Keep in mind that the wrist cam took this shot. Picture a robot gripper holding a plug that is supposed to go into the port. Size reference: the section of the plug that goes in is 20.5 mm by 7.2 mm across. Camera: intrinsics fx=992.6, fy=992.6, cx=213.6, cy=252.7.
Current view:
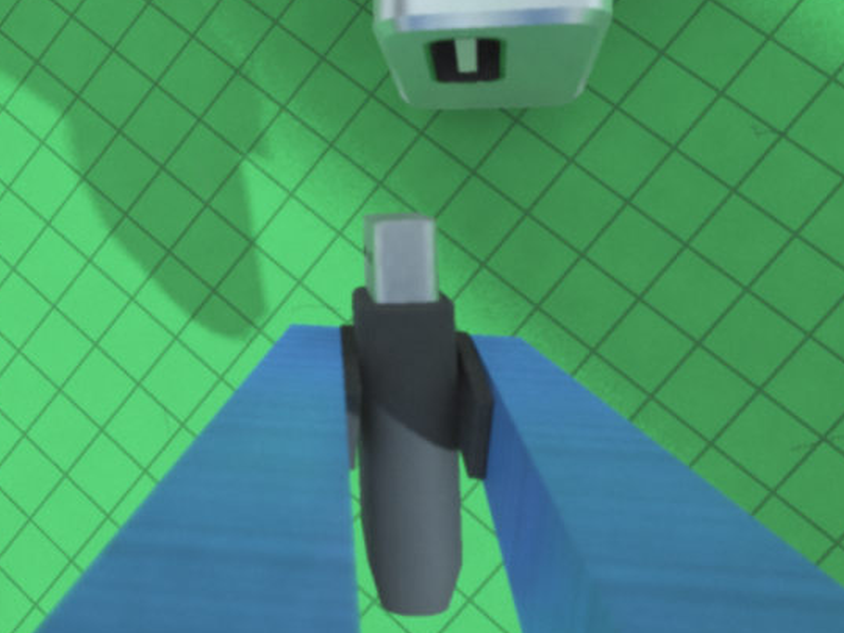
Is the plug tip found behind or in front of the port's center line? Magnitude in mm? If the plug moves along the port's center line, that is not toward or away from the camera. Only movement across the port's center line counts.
In front, 3.2 mm
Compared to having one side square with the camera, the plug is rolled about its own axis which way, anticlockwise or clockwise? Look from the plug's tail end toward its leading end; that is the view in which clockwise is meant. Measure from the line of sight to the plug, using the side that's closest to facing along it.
Clockwise
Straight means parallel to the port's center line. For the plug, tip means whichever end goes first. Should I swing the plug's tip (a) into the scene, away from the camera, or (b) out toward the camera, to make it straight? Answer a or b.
a
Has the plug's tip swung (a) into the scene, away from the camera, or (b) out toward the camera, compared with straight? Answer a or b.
b
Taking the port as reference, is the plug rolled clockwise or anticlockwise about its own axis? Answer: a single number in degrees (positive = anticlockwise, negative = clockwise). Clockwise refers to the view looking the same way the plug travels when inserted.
-10
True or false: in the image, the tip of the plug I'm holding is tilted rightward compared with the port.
False
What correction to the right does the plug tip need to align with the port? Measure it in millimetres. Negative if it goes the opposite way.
7.8
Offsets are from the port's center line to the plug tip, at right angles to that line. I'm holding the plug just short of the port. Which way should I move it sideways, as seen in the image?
Right.
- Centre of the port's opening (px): x=466, y=62
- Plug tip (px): x=396, y=216
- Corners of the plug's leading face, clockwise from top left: x=361, y=214, x=417, y=211, x=439, y=219, x=372, y=222
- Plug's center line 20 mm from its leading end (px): x=402, y=382
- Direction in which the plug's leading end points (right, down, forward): [-0.05, -1.00, -0.08]
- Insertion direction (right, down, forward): [0.03, -1.00, 0.06]
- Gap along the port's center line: 19.1 mm
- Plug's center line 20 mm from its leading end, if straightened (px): x=393, y=386
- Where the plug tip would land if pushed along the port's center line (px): x=399, y=57
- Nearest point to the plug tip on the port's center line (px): x=463, y=219
